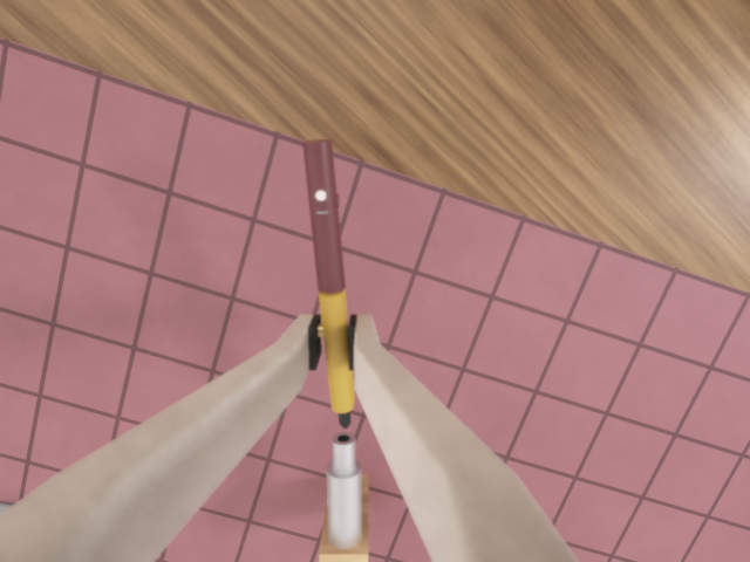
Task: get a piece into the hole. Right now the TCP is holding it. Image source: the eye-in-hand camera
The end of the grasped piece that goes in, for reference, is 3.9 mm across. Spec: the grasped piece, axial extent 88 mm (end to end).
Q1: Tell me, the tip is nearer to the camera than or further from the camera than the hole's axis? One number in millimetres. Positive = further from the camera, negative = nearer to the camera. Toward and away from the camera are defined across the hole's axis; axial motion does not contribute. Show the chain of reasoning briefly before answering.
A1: Tip at (345, 426), hole at (343, 438)
Gap along the axis ≈ 6.2 mm
Pushed straight in, it lands at (345, 443)
Its miss has a component of 5.2 px nearer to the camera
Scale that way ≈ 1.73 px/mm
Offset = 5.2 / 1.73 = 3.0 mm
Answer: -3.0
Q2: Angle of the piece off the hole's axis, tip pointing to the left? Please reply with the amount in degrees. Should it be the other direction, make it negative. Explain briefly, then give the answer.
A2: Tip at (345, 426)
50 mm back along its center line: (331, 283)
If it were straight, that would be at (343, 272)
The difference has a component of 12.3 px to the left
At about 3.53 px/mm, that's 12.3 / 3.53 = 3.5 mm
Its tail end leans asin(3.5 / 50) = 4° that way, so its tip points to the right
Answer: -4
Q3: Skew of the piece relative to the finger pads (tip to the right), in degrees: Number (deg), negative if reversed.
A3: 3
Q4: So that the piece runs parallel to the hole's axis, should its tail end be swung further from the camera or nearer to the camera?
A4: further
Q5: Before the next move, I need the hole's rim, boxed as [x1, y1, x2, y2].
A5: [337, 435, 350, 442]
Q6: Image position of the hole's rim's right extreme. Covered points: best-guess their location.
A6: (350, 438)
